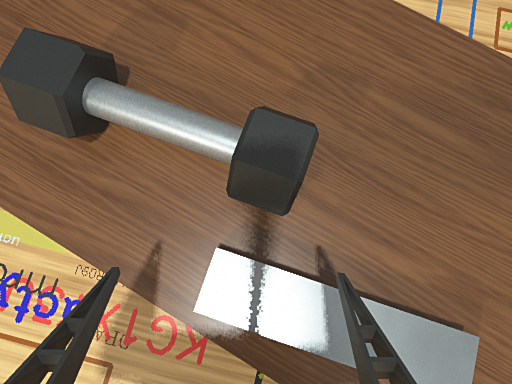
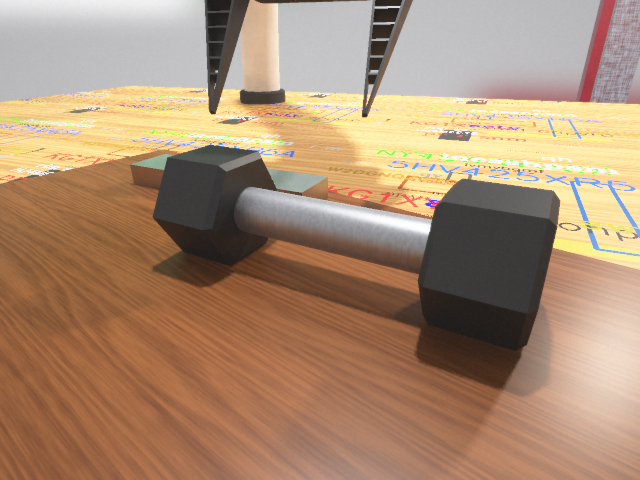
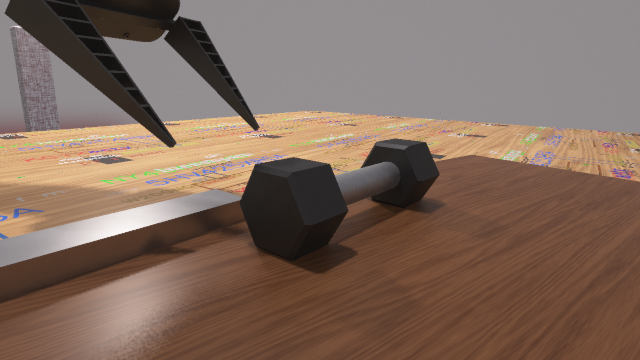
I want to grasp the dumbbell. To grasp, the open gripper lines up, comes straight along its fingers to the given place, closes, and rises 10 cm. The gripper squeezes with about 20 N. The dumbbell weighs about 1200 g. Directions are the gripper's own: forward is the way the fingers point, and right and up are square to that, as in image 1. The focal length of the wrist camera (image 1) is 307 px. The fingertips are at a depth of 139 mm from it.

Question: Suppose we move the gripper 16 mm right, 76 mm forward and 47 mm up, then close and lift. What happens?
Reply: It slips out of the fingers as they lift.

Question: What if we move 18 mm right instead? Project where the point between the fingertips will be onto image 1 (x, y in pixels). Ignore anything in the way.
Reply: (269, 274)

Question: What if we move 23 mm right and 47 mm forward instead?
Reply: (274, 211)

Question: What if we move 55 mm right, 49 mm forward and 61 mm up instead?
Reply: (349, 109)

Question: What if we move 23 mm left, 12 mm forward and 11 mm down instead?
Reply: (185, 269)

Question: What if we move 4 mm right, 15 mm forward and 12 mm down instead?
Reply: (238, 267)

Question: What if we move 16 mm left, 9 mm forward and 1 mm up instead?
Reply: (196, 257)

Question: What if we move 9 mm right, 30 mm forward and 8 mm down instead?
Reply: (248, 240)

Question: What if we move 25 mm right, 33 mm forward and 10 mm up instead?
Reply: (280, 212)
